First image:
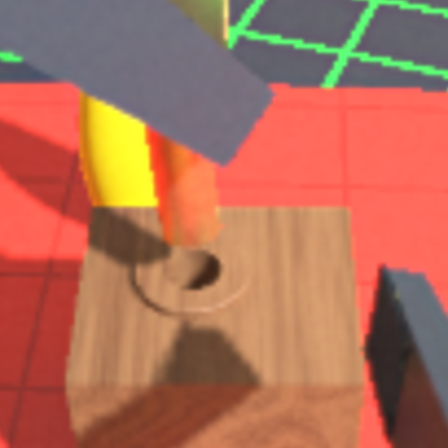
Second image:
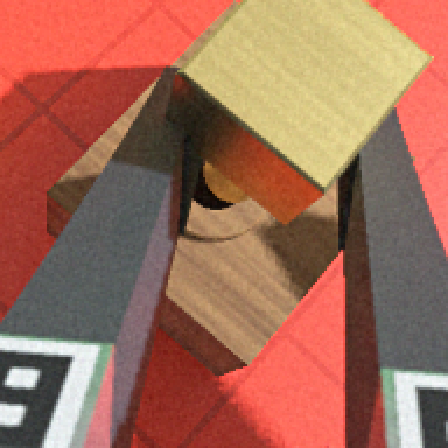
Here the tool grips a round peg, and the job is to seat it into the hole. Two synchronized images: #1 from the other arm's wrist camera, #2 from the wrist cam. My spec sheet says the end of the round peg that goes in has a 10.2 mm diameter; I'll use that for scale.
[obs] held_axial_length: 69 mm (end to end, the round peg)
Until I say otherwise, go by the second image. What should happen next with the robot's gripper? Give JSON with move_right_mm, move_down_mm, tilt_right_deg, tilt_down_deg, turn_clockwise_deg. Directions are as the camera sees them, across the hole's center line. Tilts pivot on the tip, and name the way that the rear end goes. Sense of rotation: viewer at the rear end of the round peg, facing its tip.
{"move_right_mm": -1.7, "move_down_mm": -0.9, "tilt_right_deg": 2, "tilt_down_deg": -4, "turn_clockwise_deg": 0}
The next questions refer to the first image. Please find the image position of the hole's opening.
[192, 269]
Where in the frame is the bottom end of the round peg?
[191, 232]
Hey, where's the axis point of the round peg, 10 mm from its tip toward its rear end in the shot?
[184, 187]
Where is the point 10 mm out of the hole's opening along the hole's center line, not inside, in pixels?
[190, 226]
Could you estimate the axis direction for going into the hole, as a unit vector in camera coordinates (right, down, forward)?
[-0.01, 0.71, 0.71]
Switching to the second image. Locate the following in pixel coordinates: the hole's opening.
[215, 180]
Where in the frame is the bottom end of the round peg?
[234, 173]
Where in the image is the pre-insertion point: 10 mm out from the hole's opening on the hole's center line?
[224, 167]
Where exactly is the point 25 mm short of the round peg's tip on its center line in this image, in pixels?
[254, 144]
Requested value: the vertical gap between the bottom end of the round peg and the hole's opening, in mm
10.3
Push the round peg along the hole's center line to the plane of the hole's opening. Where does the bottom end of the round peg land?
[225, 186]
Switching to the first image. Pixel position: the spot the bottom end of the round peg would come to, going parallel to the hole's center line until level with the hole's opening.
[193, 276]
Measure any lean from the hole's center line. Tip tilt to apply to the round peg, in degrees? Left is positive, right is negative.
+4°
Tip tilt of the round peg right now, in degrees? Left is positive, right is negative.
-4°
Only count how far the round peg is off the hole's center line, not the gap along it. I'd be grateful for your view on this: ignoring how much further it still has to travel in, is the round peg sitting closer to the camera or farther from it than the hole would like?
closer
